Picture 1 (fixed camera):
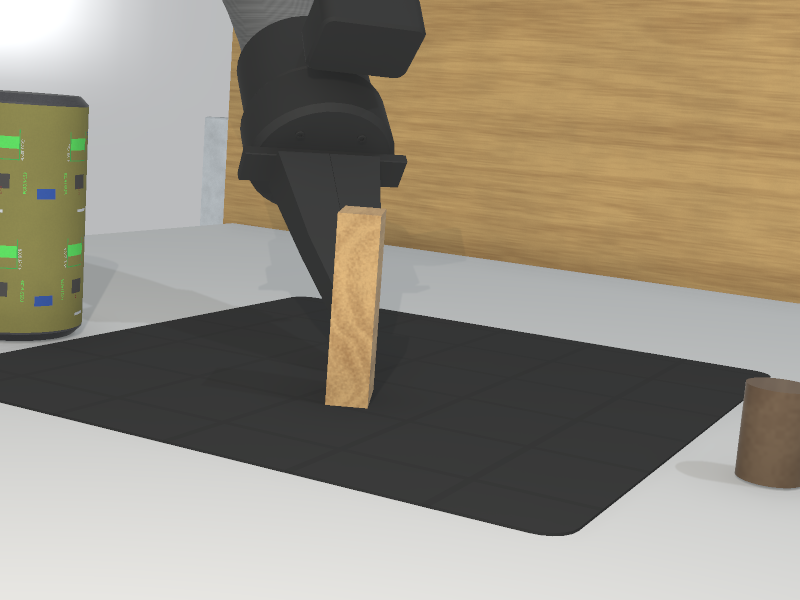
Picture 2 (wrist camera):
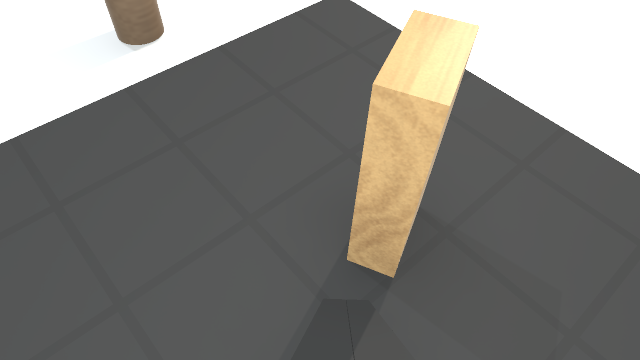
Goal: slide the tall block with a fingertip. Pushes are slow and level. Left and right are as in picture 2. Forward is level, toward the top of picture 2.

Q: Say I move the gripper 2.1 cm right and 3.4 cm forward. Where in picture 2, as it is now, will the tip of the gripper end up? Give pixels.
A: (402, 225)

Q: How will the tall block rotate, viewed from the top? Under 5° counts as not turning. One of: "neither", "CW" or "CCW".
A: CCW
